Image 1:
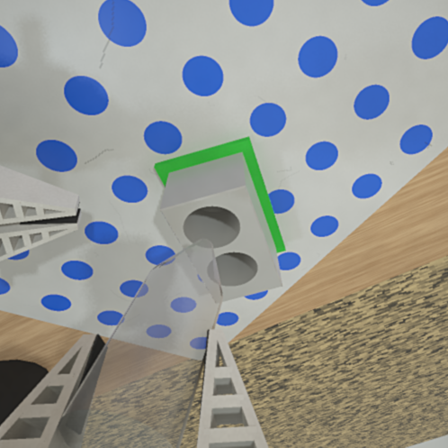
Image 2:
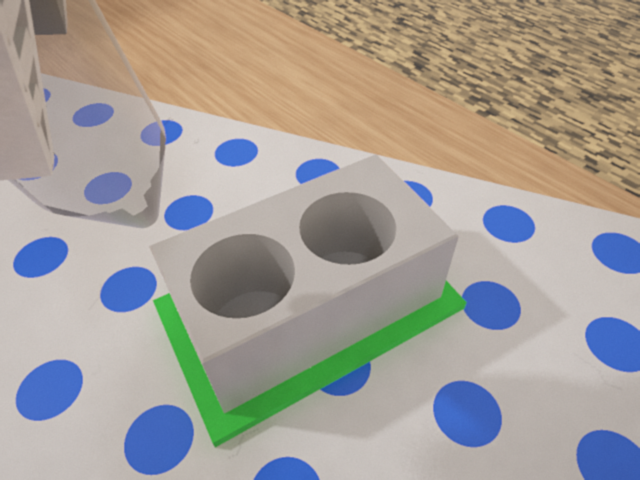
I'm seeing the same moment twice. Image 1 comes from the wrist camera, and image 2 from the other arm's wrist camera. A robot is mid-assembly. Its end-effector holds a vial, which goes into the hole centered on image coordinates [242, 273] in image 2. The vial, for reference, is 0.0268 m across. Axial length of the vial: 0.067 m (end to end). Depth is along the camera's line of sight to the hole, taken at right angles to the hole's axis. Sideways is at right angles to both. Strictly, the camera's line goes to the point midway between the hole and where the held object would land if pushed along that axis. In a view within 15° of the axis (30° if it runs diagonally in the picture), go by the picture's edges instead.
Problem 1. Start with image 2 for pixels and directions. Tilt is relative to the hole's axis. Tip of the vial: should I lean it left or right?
Left.

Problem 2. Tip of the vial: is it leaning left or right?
Right.

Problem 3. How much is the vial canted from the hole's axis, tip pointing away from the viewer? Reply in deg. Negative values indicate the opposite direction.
12

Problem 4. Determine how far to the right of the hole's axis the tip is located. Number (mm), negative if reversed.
-18.3

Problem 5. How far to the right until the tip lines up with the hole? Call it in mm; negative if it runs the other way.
18.3
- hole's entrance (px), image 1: [212, 228]
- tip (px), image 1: [204, 245]
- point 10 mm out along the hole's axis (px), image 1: [211, 242]
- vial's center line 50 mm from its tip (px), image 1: [150, 367]
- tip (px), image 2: [144, 215]
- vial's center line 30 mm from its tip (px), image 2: [77, 131]
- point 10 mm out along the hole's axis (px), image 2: [237, 250]
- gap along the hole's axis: 29.6 mm
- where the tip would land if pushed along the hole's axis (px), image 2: [176, 289]
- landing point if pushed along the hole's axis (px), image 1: [207, 200]

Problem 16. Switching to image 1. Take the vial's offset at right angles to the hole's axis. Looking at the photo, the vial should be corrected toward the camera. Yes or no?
No

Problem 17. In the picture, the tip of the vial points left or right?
right
